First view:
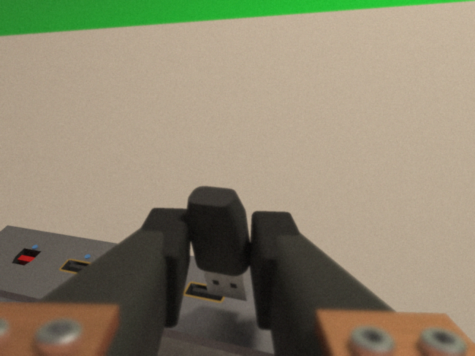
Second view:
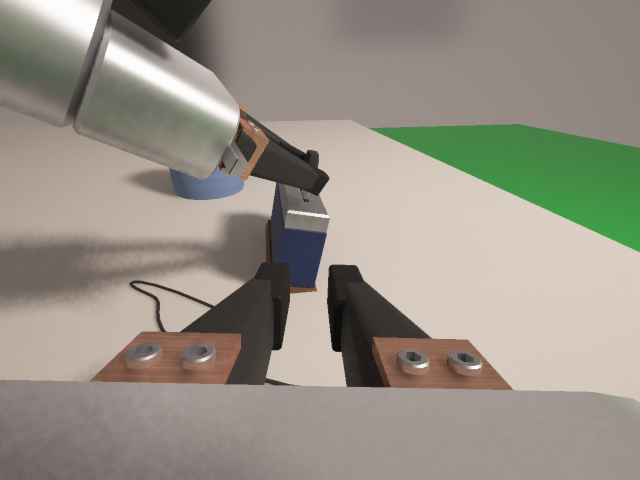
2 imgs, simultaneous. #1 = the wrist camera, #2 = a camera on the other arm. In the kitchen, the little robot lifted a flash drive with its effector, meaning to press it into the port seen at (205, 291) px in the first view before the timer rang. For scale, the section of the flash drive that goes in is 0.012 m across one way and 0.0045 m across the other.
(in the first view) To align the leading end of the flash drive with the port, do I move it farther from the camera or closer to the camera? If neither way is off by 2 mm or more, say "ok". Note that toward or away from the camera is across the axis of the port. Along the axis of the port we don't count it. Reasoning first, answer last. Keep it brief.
The first view: tip at (230, 292), port at (205, 291)
The second view: tip at (304, 196), port at (305, 199)
Let g be the gap along the axis, d the offset away from the first view's camera, and s the offset to the right in the first view
s ≈ 7.1 mm
In the first view it looks -1.8 mm out along the axis: 0.69 g + 0.73 d - 0.03 s = -1.8
In the second view it looks 2.2 mm out along the axis: 0.94 g + 0.22 d - 0.25 s = 2.2
Solving: g = 6.1 mm, d = -7.9 mm
Answer: farther
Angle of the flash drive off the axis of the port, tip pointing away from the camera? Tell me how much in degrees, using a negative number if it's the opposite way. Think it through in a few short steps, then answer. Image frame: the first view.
Tip at (230, 292)
30 mm back along its center line: (214, 209)
If it were straight, that would be at (214, 209)
The difference has a component of 0.0 px farther from the camera
At about 2.39 px/mm, that's 0.0 / 2.39 = 0.0 mm
Its back end leans asin(0.0 / 30) = 0° that way
Answer: 0
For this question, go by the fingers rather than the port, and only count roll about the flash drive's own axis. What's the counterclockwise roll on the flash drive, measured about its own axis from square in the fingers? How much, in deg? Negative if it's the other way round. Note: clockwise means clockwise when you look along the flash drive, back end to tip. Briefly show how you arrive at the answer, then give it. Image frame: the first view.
Across its tip, its midline runs from (211, 288) to (249, 295)
Square in the fingers, that would run from (209, 293) to (250, 290)
So it's rolled about 20° clockwise
Answer: -20
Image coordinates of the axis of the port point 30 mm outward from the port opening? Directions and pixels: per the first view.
(187, 216)
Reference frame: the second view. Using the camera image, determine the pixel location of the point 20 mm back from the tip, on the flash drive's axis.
(309, 171)
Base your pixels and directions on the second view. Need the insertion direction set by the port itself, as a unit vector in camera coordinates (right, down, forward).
[-0.20, 0.88, 0.44]
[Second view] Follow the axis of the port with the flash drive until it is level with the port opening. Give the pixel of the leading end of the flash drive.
(303, 203)
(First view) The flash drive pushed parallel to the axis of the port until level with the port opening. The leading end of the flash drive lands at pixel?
(232, 306)
